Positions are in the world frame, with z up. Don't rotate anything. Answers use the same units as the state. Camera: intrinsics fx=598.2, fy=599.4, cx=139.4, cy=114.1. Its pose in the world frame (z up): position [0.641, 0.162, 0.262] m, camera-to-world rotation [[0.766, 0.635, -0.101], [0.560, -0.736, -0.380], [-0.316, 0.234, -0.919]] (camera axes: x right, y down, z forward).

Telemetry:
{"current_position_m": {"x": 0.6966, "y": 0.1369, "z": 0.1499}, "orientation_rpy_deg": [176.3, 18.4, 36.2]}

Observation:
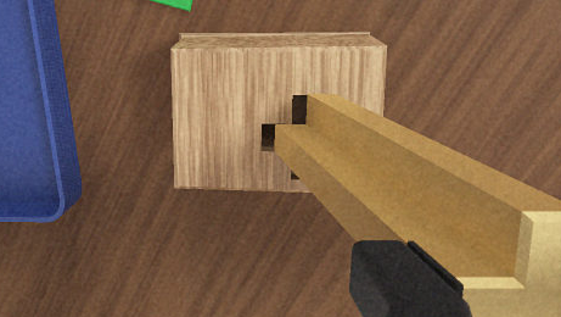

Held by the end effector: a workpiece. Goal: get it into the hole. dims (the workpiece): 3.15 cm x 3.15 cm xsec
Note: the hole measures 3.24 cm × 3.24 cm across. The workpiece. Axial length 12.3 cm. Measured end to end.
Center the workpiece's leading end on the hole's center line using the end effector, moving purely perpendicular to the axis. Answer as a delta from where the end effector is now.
{"x": -0.0019, "y": -0.0034, "z": 0.0005}
